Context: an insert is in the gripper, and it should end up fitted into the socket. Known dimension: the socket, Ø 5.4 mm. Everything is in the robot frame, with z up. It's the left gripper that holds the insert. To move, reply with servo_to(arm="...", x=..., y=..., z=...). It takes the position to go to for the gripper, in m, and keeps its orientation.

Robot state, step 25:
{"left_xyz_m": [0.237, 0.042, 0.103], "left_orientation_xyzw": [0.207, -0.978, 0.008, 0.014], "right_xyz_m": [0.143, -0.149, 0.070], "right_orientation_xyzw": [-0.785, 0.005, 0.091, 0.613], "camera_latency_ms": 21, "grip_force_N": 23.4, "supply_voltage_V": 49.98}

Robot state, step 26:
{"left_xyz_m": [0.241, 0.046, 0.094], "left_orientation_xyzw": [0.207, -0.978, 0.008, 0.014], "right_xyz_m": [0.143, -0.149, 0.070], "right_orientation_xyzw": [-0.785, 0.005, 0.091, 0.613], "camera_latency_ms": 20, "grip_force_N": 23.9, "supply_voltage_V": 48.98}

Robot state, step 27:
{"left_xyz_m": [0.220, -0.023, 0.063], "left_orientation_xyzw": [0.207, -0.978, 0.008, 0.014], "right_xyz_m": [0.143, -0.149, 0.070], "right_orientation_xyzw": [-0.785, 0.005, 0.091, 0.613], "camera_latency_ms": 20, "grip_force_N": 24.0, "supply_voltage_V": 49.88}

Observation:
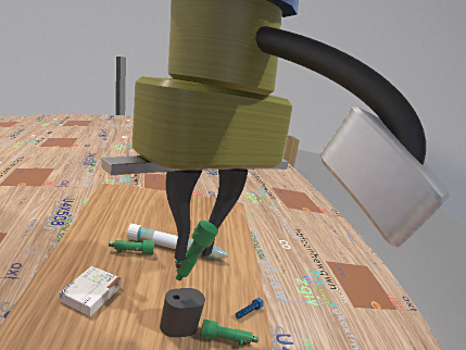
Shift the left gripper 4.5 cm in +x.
servo_to(arm="left", x=0.265, y=-0.023, z=0.063)
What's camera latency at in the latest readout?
20 ms
